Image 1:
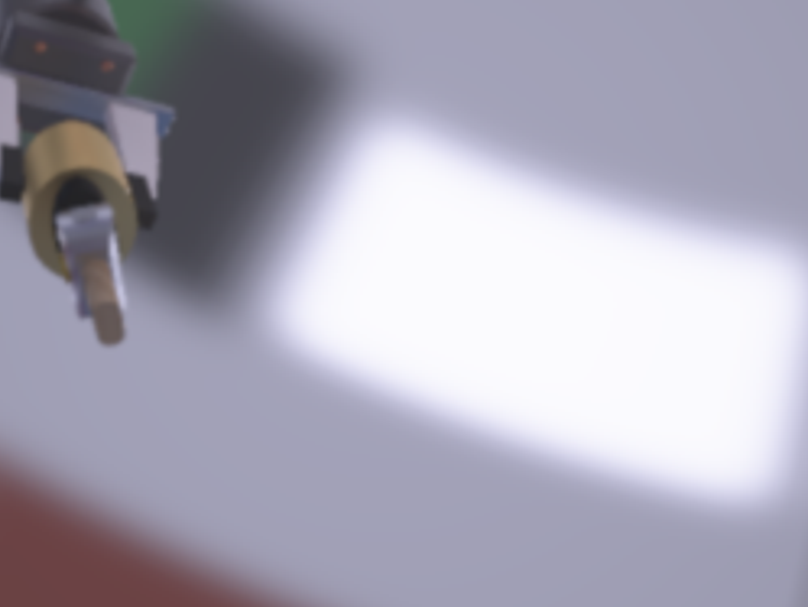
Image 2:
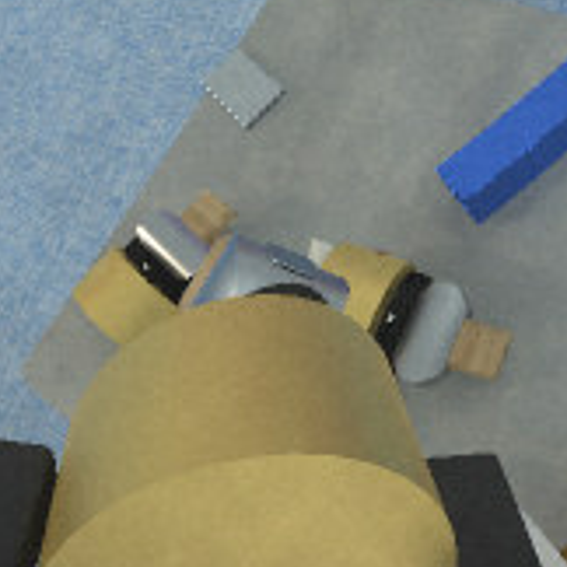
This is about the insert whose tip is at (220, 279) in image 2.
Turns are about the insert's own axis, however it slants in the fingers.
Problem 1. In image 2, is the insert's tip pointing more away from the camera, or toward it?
away

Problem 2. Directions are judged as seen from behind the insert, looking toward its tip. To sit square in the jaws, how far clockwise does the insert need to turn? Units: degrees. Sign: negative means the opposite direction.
-26.0

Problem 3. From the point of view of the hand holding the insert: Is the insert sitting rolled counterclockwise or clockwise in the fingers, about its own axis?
clockwise

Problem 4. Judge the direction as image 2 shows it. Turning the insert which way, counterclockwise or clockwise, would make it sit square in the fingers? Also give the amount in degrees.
counterclockwise, 26.0 deg
